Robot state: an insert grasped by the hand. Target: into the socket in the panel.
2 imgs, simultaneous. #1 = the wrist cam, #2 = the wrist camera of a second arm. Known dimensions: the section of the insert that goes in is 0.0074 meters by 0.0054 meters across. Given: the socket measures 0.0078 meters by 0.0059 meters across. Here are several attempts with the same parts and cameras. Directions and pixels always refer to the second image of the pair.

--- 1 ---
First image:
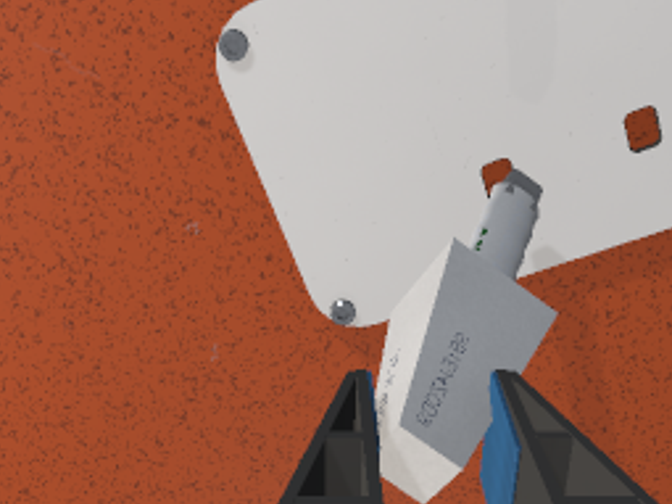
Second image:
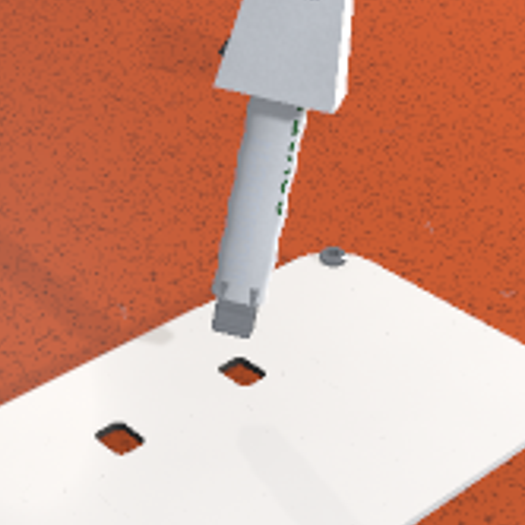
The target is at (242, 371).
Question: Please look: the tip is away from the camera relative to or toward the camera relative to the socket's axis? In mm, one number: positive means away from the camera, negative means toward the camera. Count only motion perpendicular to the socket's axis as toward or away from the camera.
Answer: -3.4
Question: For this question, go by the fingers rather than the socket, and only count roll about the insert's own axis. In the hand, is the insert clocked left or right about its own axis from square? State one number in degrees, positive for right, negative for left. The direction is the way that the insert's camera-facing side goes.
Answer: -30
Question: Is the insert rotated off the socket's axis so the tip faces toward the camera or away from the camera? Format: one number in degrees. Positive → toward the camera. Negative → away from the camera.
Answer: 13
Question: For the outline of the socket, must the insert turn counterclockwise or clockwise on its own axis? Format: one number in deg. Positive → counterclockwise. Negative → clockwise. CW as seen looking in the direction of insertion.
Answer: -37

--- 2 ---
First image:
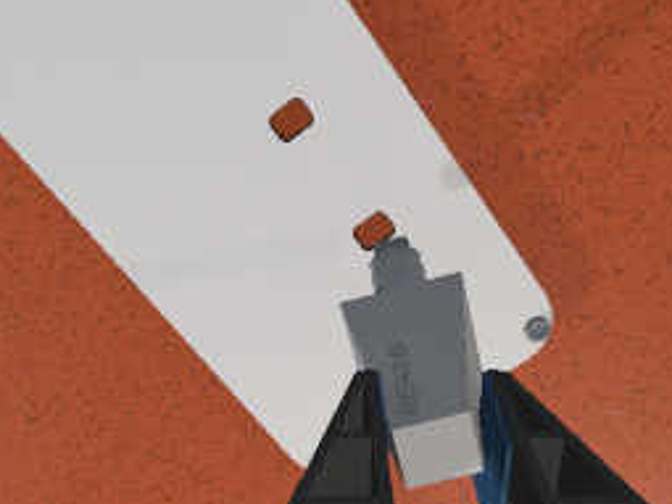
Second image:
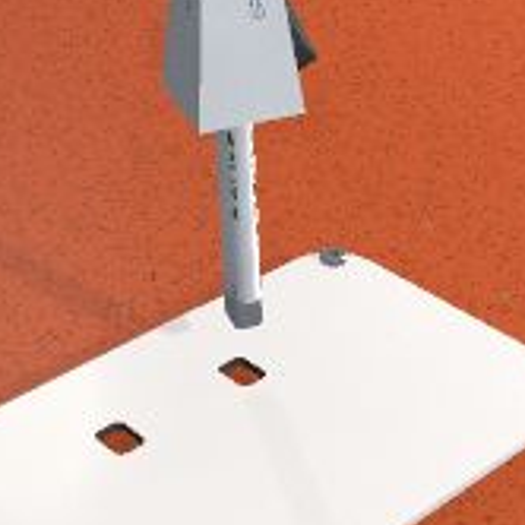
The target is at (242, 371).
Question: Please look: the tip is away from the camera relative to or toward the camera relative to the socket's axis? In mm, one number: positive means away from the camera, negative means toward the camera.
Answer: 3.4
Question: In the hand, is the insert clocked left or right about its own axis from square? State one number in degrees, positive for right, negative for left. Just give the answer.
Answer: 15
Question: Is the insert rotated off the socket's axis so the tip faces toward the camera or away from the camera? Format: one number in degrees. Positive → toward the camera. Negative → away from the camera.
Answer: 0
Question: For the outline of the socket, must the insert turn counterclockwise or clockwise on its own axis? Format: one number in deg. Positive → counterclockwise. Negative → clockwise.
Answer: 22

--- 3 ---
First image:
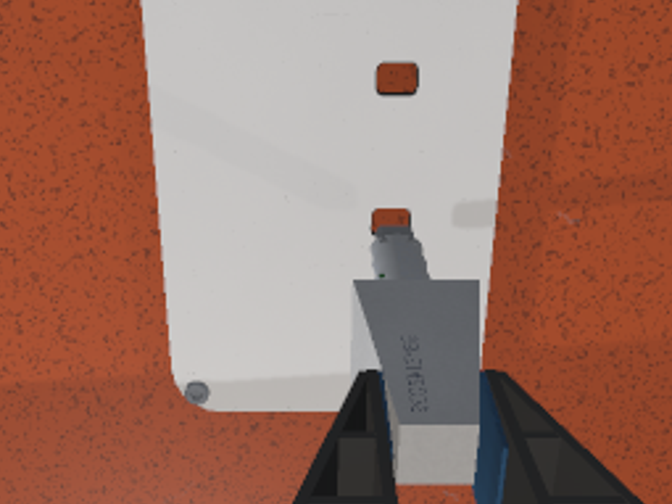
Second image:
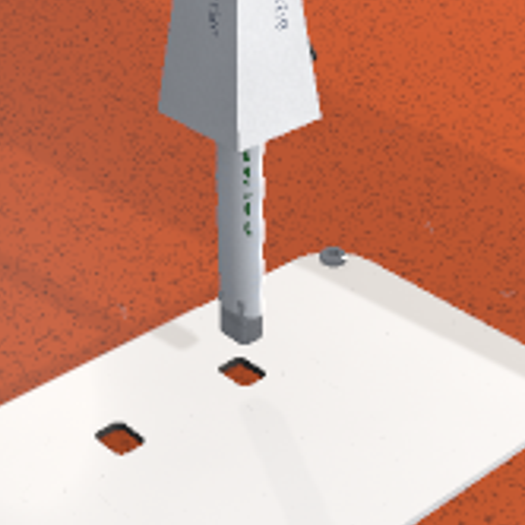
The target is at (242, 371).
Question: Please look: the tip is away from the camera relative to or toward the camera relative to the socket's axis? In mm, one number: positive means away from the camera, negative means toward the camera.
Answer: 0.0
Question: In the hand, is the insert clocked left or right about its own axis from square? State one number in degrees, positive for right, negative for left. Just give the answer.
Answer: 0
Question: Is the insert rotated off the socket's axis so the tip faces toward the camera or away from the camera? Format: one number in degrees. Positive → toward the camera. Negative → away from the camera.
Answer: 0
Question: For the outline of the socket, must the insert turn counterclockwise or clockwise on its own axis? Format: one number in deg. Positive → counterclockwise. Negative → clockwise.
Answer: 0

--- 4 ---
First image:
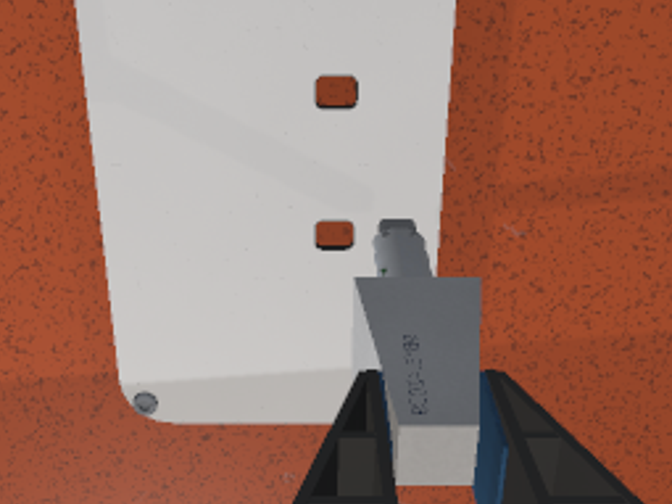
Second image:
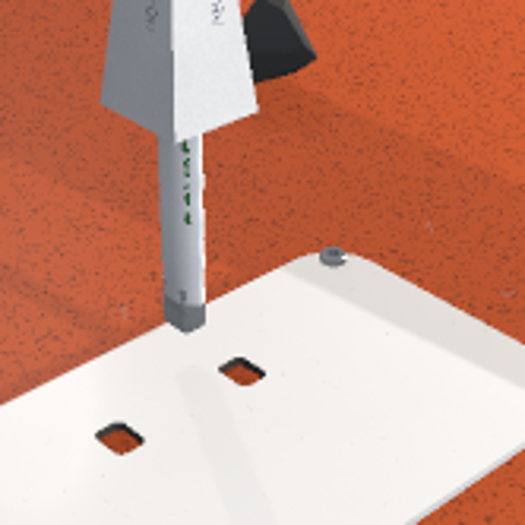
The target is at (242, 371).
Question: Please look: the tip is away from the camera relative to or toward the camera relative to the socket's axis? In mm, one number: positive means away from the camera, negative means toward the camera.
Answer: 7.3
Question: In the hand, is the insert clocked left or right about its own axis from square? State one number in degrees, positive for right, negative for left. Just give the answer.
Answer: 0
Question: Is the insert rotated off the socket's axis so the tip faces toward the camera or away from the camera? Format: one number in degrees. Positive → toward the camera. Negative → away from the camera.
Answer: 0
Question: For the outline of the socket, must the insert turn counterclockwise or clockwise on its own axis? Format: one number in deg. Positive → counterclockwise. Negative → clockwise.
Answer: 0
